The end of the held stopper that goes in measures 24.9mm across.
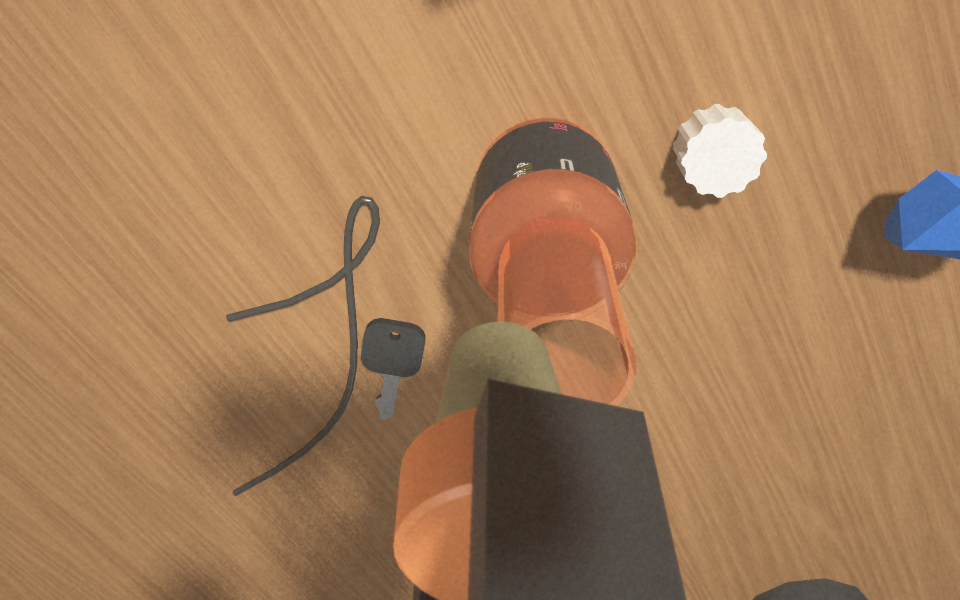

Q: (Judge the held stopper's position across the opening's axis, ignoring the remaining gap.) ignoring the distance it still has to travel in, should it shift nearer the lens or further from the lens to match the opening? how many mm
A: further from the lens, 5.5 mm
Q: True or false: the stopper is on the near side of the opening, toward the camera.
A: True
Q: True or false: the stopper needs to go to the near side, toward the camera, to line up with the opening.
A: False
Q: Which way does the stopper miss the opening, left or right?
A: left
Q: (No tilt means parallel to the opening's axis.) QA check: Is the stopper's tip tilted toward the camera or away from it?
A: The tip is tilted 7° toward the camera.
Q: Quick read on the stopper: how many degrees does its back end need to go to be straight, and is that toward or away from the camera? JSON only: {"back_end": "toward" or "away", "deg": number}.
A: {"back_end": "toward", "deg": 7}
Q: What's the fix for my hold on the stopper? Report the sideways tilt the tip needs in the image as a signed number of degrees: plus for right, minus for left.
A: 2°
